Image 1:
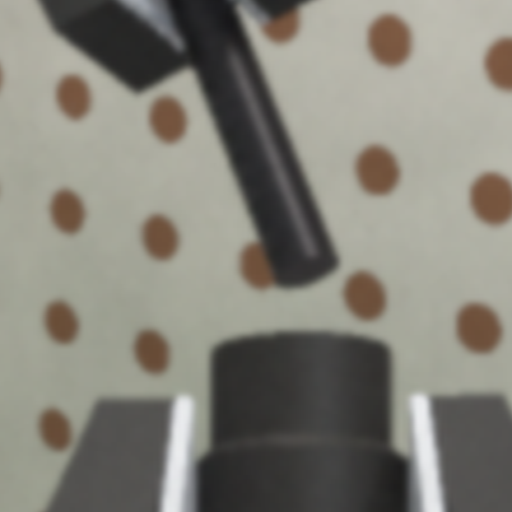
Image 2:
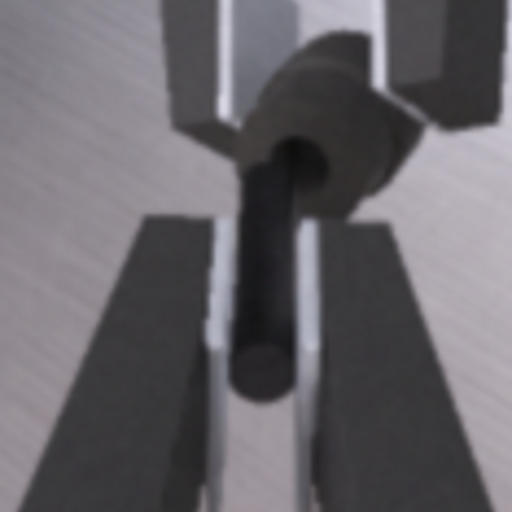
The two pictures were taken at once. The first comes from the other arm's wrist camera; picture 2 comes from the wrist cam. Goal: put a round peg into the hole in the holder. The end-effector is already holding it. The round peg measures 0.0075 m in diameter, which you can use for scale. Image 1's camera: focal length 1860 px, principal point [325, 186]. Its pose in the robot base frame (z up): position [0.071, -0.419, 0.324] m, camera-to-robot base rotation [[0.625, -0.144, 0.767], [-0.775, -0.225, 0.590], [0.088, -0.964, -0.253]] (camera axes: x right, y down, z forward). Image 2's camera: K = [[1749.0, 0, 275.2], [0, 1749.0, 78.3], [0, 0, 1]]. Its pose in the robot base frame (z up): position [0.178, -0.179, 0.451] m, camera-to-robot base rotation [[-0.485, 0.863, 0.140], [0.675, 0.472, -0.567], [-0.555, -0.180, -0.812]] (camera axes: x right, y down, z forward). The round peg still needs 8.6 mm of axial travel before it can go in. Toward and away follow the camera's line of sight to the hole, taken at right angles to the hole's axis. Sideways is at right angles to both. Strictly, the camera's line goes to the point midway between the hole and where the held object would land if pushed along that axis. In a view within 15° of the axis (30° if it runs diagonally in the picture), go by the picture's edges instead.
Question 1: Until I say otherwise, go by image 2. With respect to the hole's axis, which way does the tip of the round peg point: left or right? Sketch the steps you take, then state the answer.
Tip at [267, 186]
30 mm back along its center line: [264, 307]
If it were straight, that would be at [171, 295]
The difference has a component of 77.5 px right
At about 8.72 px/mm, that's 77.5 / 8.72 = 8.9 mm
Its back end leans asin(8.9 / 30) = 17° that way, so its tip points left
So: left
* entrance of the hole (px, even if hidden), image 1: [301, 352]
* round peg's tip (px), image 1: [308, 272]
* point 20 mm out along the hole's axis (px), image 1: [300, 175]
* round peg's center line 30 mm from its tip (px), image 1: [218, 46]
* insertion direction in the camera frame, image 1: [0.01, 0.95, -0.32]
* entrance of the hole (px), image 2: [299, 166]
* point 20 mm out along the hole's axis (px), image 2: [242, 231]
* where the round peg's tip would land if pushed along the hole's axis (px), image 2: [291, 159]
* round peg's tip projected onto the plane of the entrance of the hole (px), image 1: [308, 350]
